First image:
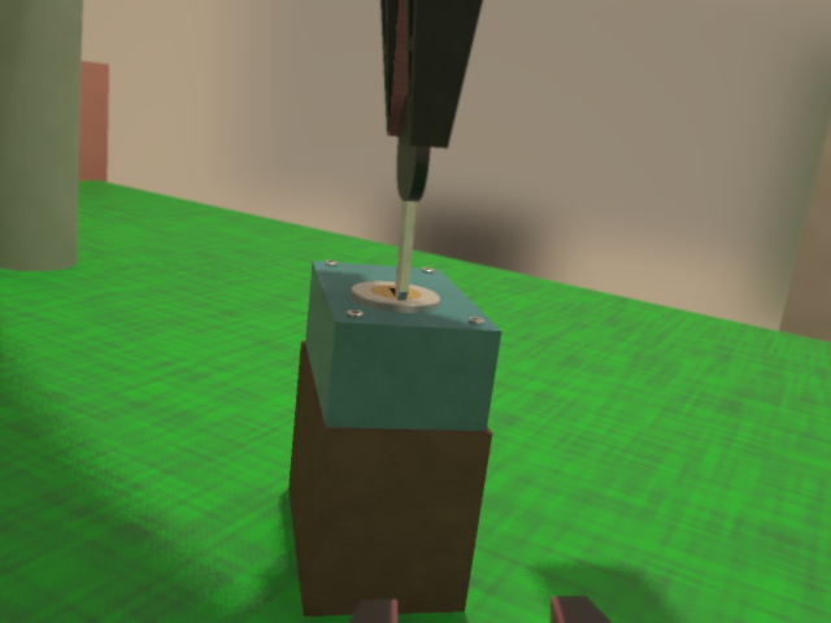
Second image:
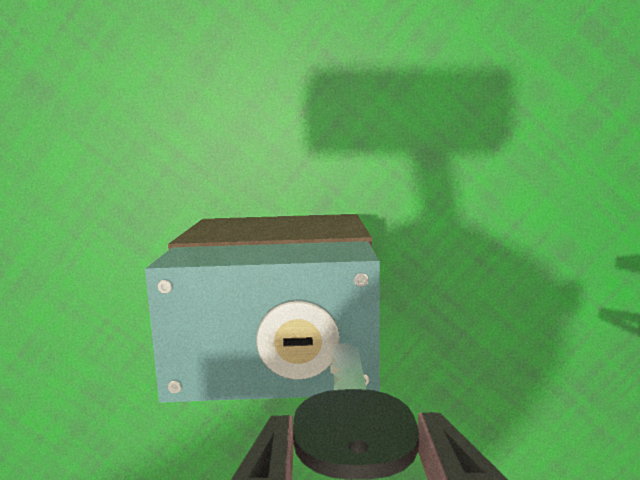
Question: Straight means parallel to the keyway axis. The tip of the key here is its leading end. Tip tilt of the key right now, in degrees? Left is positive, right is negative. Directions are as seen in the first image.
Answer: -2°
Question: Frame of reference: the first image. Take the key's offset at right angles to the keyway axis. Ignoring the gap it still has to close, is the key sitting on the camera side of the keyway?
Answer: Yes
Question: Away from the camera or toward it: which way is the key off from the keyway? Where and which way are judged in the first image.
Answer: toward
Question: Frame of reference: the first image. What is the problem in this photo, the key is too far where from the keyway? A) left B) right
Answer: B
